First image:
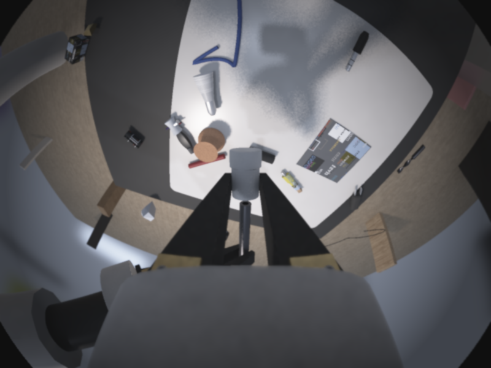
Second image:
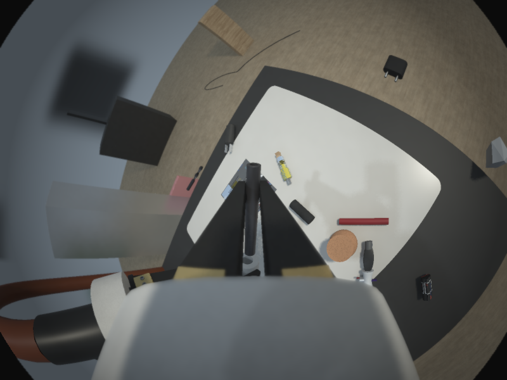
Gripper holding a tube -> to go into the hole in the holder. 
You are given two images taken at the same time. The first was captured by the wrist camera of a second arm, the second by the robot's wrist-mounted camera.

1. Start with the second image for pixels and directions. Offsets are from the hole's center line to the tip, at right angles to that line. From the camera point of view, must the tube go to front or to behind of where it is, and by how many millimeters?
To front, 2 mm
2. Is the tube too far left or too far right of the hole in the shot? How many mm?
Right, 2 mm
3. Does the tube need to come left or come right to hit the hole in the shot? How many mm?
Left, 2 mm
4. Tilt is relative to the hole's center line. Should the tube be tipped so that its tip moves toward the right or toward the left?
Its tip should move toward the right.
